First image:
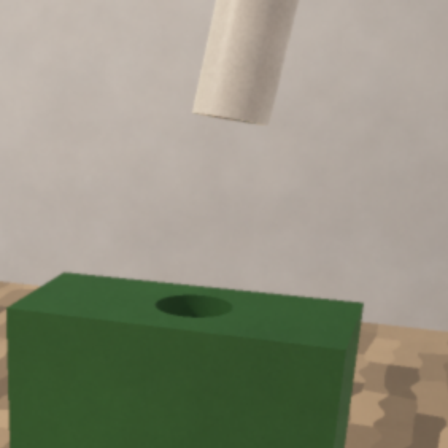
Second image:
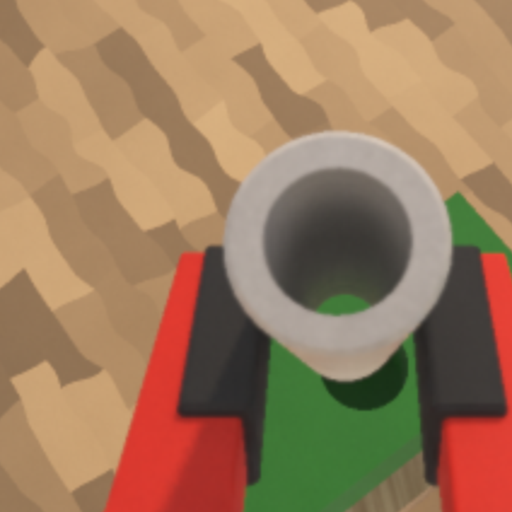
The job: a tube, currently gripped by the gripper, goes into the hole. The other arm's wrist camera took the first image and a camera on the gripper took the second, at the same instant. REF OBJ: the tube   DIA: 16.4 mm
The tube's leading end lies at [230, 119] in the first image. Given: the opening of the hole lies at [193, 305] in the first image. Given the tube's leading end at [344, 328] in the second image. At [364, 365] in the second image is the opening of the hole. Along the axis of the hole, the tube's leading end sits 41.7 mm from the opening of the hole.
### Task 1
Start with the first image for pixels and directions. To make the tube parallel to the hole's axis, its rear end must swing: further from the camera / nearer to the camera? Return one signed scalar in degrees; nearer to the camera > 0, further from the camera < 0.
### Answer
6.9
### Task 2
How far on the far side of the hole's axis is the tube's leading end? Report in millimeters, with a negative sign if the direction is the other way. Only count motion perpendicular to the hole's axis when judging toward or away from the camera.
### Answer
-0.7
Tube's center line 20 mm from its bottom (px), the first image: [253, 19]
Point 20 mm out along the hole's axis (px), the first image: [198, 219]
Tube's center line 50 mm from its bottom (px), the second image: [342, 295]
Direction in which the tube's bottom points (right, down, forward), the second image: [0.02, 0.19, 0.98]
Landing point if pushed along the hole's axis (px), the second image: [344, 384]
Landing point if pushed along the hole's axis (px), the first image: [217, 307]
